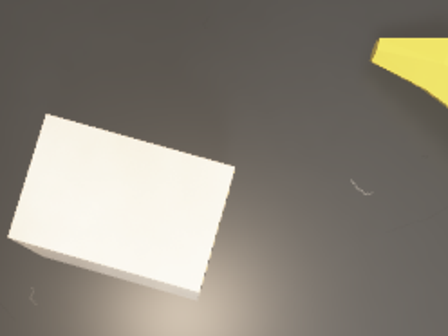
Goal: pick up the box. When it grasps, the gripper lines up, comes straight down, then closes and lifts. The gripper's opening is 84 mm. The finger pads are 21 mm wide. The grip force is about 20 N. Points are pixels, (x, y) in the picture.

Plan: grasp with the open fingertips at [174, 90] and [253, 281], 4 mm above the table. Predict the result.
It slips out as the fingers close.
